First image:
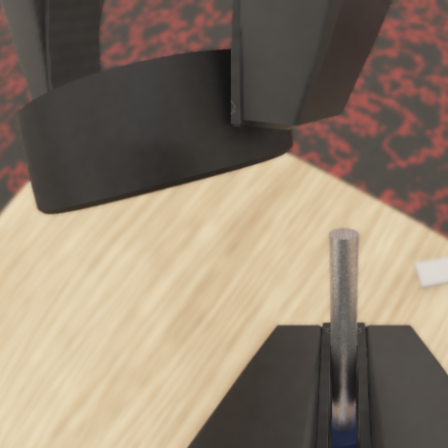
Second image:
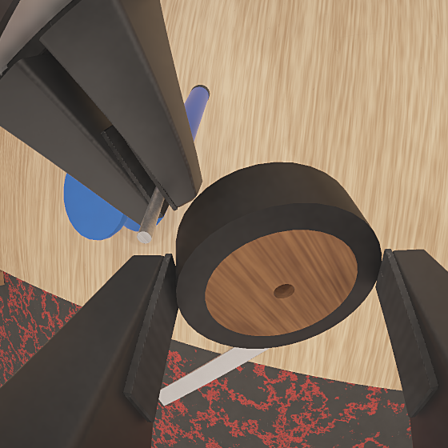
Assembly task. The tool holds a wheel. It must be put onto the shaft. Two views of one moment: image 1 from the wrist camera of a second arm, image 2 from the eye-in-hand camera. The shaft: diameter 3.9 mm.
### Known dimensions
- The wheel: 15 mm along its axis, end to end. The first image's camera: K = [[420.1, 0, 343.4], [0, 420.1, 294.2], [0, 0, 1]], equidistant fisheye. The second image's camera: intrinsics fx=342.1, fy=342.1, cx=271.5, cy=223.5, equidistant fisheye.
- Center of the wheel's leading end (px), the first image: (164, 173)
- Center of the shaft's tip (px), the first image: (343, 233)
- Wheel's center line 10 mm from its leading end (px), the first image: (153, 113)
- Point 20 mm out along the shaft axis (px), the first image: (343, 72)
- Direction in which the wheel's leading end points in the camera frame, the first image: [0.11, 0.89, 0.44]
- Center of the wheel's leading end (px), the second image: (268, 242)
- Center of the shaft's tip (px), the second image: (144, 237)
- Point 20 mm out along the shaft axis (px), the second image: (125, 297)
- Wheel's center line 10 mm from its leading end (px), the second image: (278, 273)
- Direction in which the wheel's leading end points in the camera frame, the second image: [-0.21, -0.61, 0.77]
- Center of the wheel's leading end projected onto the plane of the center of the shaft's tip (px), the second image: (267, 227)
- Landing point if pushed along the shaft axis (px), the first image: (169, 207)
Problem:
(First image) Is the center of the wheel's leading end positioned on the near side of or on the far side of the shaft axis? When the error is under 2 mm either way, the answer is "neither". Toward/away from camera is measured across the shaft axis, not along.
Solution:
Far side
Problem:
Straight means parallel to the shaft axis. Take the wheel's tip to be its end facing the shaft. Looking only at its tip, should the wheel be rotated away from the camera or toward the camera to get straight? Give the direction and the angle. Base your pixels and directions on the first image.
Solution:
Away from the camera, 6.2°
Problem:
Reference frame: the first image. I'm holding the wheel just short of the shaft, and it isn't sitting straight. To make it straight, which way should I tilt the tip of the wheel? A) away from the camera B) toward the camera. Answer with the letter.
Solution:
A
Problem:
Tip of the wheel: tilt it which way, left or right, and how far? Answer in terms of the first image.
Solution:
4.9° to the left
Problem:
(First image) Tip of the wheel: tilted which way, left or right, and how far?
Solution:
4.9° to the right
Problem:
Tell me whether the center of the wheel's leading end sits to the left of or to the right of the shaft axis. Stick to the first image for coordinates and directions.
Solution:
Left
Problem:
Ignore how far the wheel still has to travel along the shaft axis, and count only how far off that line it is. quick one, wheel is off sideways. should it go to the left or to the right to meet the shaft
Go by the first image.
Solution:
to the right
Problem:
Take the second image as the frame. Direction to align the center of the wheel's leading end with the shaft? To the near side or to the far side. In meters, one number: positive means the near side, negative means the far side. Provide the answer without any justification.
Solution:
-0.0084
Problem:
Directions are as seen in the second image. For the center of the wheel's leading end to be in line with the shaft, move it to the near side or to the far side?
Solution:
Far side
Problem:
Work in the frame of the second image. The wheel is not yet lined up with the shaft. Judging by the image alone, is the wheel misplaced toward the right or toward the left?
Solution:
Toward the right
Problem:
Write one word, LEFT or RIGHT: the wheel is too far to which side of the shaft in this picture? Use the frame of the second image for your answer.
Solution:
RIGHT
